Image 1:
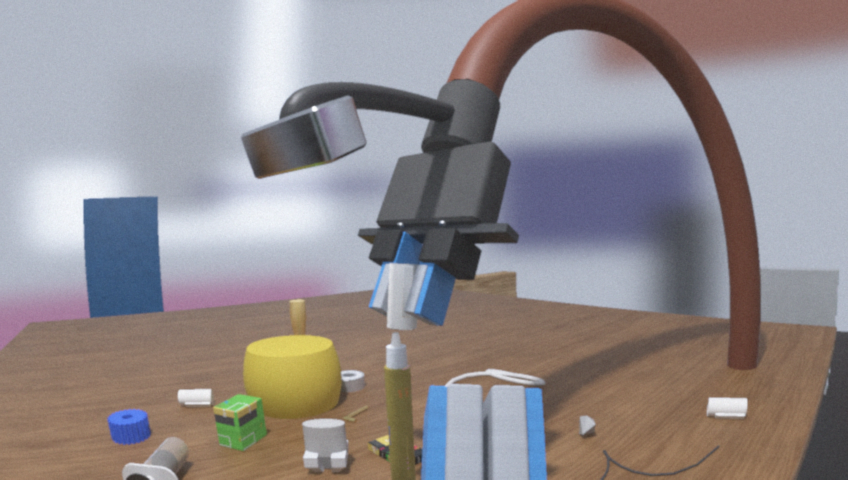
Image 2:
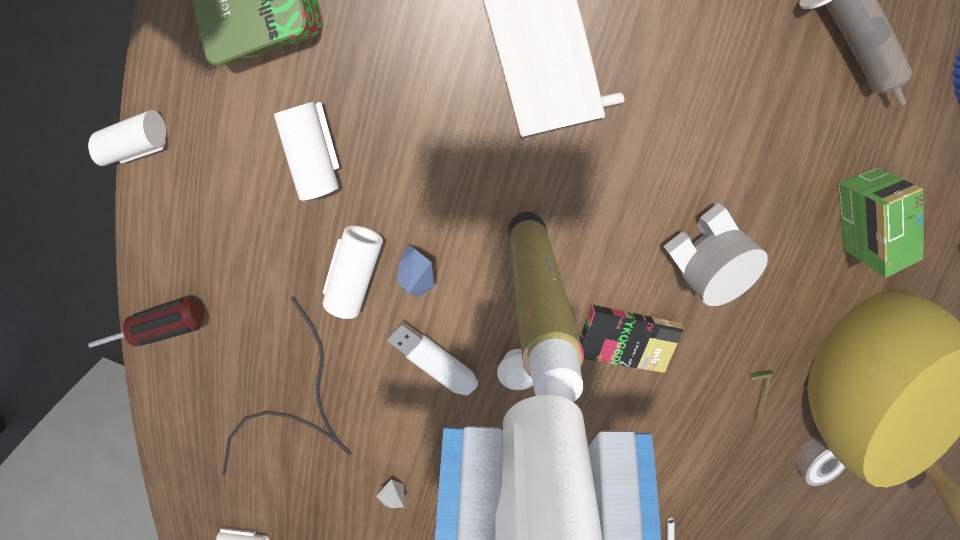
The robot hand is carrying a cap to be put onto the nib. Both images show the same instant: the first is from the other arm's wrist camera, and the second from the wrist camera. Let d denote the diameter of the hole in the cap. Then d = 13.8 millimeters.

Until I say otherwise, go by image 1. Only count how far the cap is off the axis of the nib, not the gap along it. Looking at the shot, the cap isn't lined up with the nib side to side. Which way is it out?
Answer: Right

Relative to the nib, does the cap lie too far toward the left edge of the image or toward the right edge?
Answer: It lies too far toward the right edge.

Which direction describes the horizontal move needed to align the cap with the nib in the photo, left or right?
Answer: Left

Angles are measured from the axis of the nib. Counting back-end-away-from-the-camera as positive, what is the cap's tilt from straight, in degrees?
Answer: 4 degrees

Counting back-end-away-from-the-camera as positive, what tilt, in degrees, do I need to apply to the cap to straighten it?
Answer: -4 degrees

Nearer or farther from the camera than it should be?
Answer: nearer

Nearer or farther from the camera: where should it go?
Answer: farther

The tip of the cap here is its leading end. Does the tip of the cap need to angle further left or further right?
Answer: Further right
